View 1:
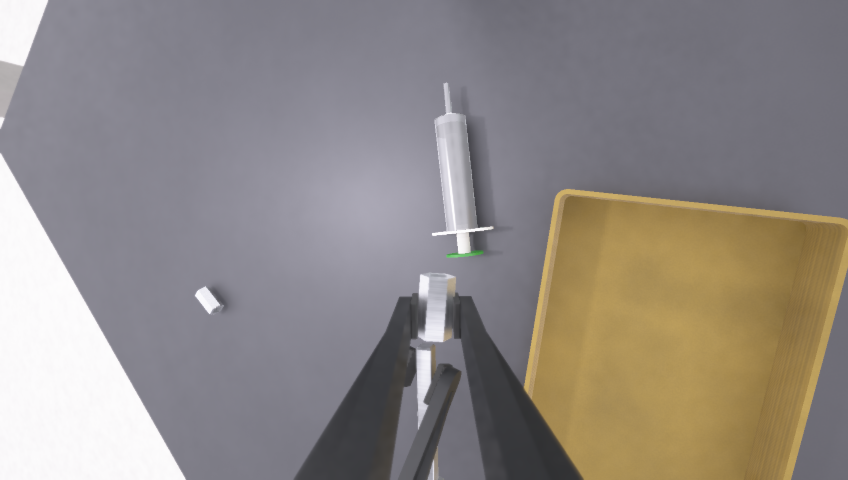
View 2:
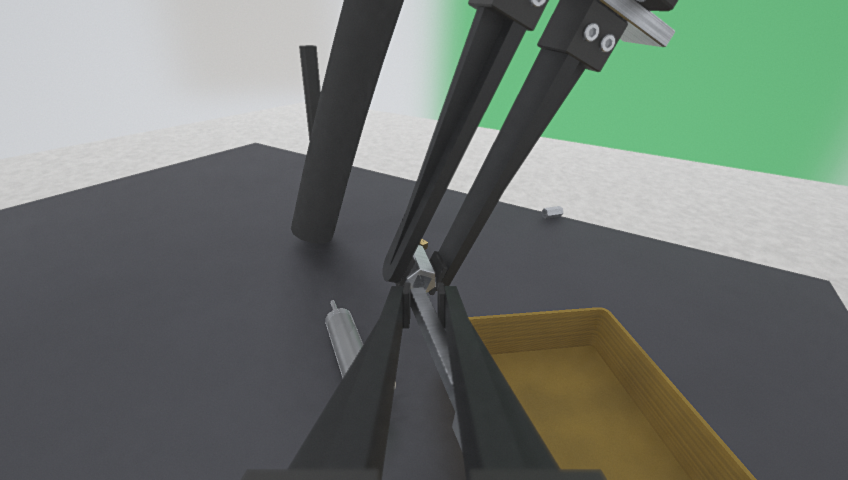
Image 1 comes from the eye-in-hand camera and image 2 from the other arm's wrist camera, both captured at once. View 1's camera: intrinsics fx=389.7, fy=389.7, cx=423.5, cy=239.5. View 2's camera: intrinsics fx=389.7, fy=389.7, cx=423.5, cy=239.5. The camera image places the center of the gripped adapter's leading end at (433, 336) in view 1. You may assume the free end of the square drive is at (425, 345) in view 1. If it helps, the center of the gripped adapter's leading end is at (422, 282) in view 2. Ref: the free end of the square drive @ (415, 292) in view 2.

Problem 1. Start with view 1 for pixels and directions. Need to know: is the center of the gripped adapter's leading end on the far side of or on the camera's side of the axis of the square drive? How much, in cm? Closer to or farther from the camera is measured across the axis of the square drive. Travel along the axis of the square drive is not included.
Camera's side, 0.3 cm
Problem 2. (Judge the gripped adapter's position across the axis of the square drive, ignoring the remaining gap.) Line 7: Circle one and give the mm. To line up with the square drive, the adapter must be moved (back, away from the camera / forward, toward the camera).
Back, away from the camera, 3 mm
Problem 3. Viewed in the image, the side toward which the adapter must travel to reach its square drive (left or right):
Left
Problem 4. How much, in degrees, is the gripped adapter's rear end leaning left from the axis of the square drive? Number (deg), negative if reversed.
-5
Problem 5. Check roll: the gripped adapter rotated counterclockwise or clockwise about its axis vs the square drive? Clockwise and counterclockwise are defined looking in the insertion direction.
Counterclockwise
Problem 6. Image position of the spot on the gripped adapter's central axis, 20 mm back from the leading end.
(437, 286)
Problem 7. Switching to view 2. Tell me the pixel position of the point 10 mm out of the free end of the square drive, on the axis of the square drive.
(409, 279)
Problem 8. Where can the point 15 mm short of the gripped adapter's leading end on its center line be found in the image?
(414, 264)
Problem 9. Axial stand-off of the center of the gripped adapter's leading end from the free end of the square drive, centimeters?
0.4 cm
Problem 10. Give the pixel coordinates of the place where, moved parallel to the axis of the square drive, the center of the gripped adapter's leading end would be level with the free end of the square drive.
(425, 288)
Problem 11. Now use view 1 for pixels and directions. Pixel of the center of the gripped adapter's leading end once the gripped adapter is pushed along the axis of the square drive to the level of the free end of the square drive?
(434, 347)
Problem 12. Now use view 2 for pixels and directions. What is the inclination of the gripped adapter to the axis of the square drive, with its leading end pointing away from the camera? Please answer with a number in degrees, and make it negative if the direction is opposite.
-5
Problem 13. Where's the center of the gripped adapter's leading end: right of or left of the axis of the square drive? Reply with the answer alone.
Right
